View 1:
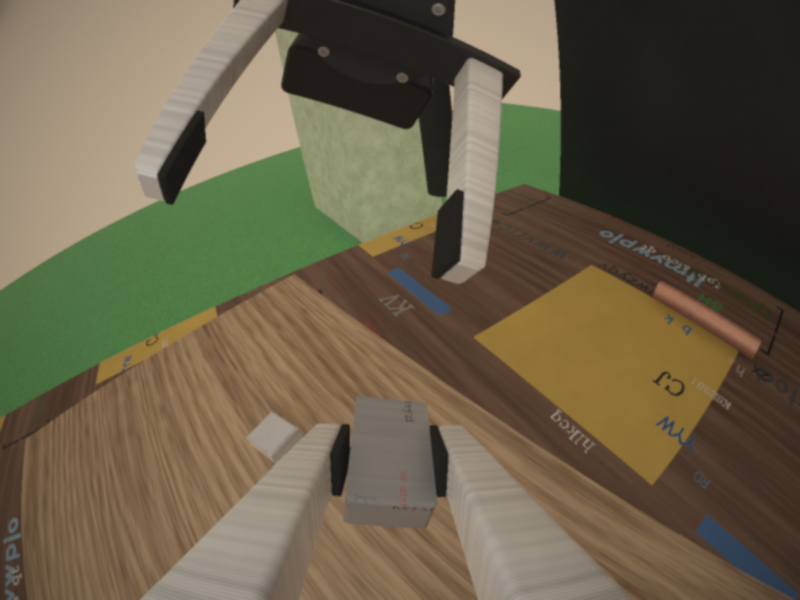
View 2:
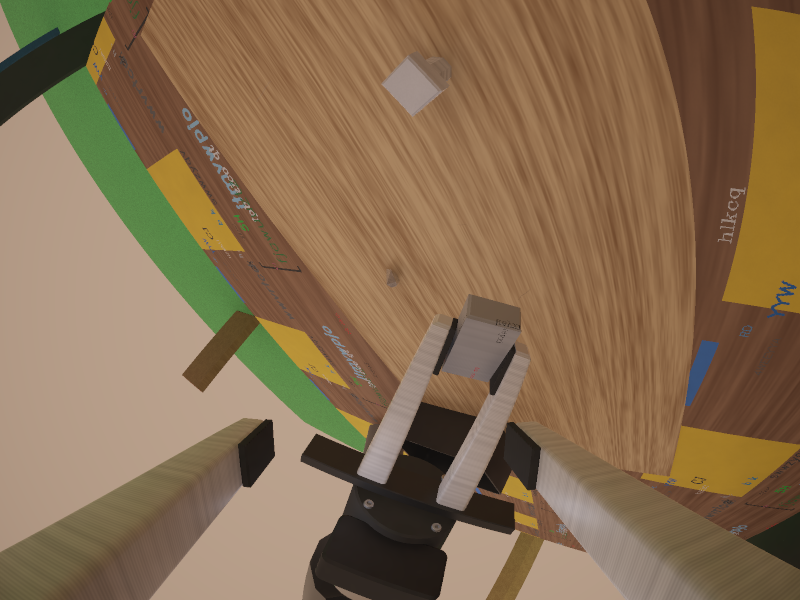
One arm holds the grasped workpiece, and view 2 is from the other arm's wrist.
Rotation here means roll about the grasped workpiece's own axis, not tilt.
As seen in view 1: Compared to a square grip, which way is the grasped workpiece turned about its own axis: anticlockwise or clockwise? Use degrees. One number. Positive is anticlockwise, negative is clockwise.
-7.2
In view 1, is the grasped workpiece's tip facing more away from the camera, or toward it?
away
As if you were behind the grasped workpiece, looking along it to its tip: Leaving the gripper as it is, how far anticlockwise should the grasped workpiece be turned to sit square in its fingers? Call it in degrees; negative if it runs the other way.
7.2
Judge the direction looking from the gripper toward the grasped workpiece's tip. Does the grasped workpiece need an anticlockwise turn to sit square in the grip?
yes
